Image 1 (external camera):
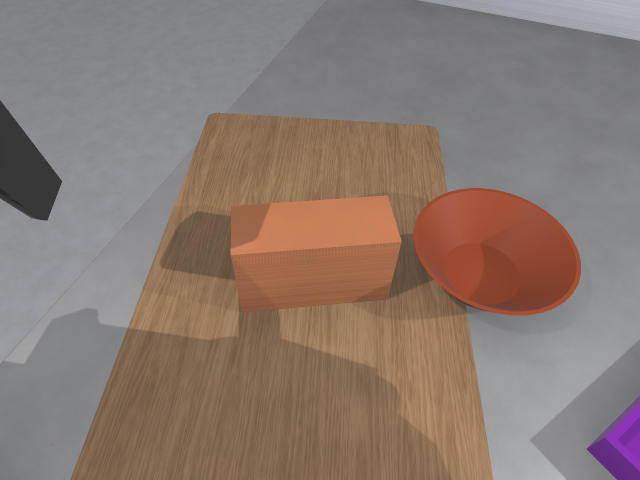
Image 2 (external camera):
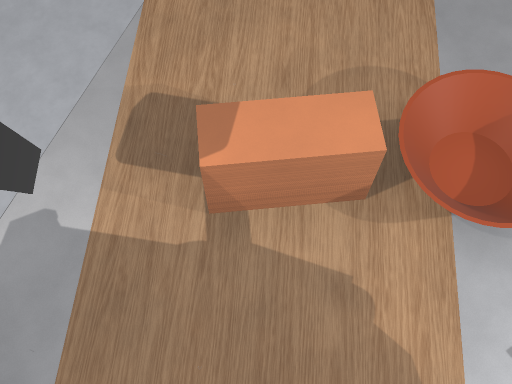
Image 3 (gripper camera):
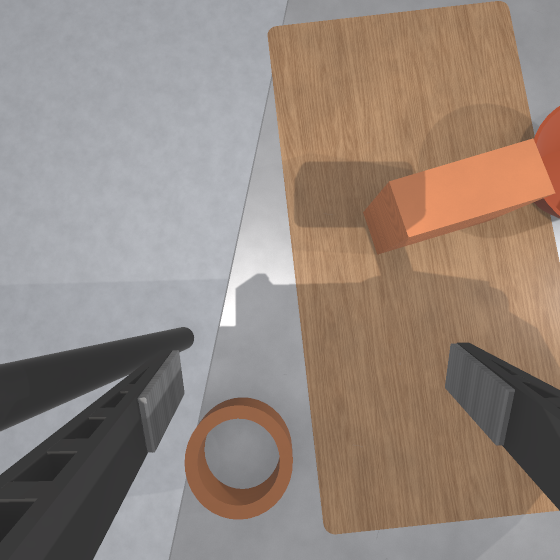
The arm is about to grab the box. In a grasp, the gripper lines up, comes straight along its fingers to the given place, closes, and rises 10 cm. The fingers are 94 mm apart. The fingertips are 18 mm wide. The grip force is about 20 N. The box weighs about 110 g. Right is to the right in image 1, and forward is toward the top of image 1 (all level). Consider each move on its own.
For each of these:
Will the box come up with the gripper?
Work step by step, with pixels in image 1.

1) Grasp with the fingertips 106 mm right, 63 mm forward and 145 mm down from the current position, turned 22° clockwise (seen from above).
Open fingertips: [194, 246] and [296, 299]
Their height above the table: 53 mm
Way in: clear.
The fingers overlap it by 24 mm from their tips.
They meet a corner or a slope.
That's too steep for friction to hold.
Answer: No.

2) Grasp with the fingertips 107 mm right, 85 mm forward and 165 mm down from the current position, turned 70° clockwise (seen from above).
Open fingertips: [244, 221] and [256, 313]
Their height above the table: 33 mm
Way in: clear.
The fingers overlap it by 45 mm from their tips.
Width at the pads: 48 mm
Once gripped, the pads press on it head-on.
Weight: about 110 g
Center of mass: [313, 255]
The pads can hold that.
Answer: Yes.

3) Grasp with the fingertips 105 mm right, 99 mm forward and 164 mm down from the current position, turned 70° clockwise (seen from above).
Open fingertips: [244, 208] and [255, 296]
Their height above the table: 34 mm
Way in: clear.
The fingers overlap it by 44 mm from their tips.
Width at the pads: 50 mm
Once gripped, the pads press on it about 5° from head-on.
Weight: about 110 g
Center of mass: [313, 255]
The pads can hold that.
Answer: Yes.
